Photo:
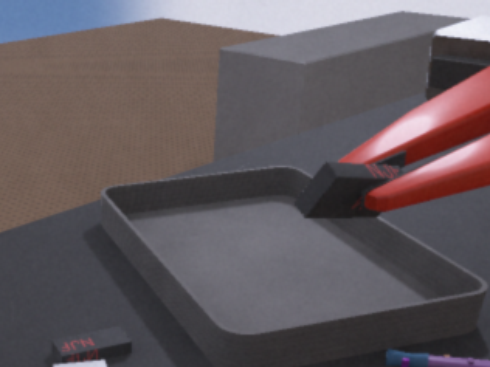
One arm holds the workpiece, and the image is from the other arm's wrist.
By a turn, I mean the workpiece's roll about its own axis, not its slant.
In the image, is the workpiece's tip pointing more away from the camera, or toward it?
Toward
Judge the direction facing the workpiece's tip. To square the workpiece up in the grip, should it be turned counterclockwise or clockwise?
Counterclockwise
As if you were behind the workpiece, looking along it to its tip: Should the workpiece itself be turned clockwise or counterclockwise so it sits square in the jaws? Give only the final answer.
Clockwise
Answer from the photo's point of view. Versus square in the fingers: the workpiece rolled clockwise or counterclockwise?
Clockwise
